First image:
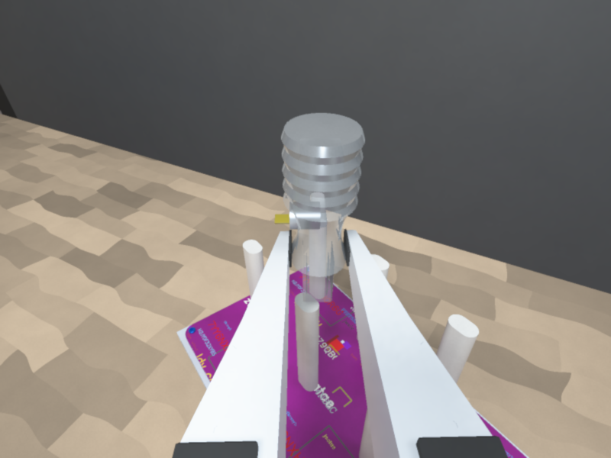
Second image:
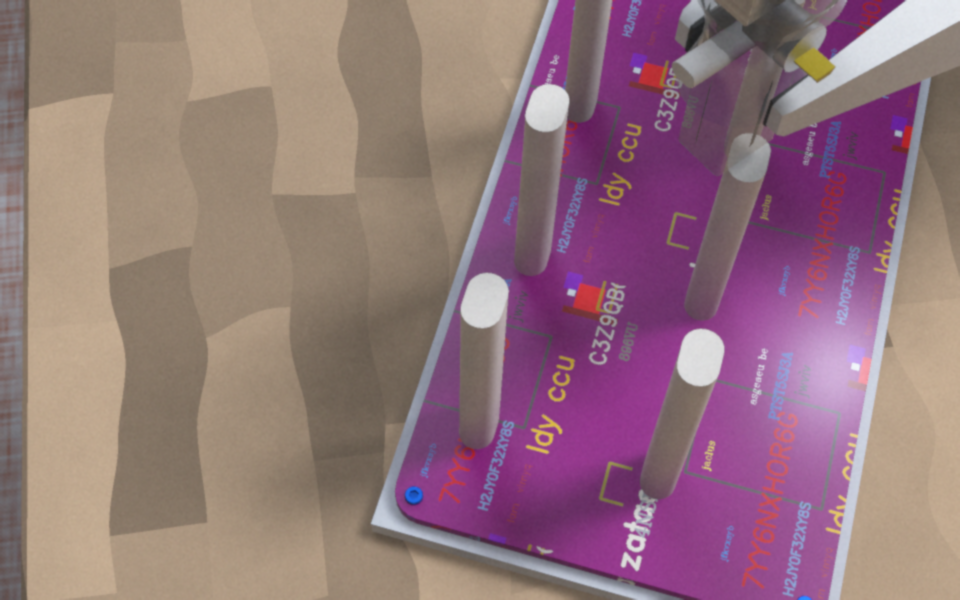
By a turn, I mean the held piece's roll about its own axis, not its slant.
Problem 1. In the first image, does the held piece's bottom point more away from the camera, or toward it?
away
